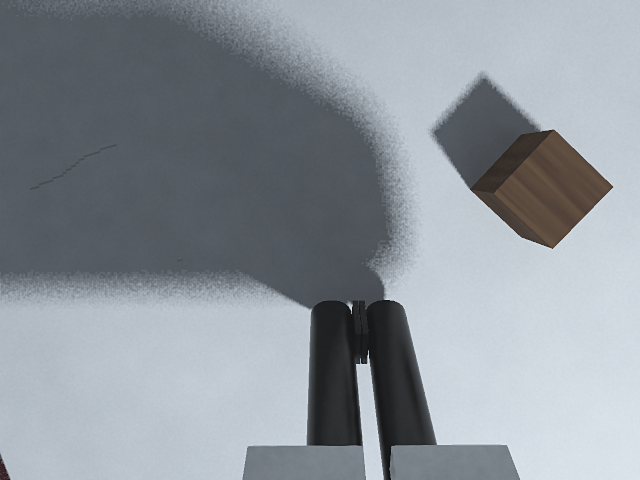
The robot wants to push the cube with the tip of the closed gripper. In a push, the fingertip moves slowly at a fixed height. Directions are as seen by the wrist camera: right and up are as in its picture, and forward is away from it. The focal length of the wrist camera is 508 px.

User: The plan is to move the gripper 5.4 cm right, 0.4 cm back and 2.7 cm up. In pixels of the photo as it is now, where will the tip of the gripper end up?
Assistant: (546, 223)

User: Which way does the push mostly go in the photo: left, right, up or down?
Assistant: right

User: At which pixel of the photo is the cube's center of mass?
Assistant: (536, 188)

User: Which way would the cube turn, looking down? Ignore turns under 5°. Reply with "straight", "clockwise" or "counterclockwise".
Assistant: counterclockwise
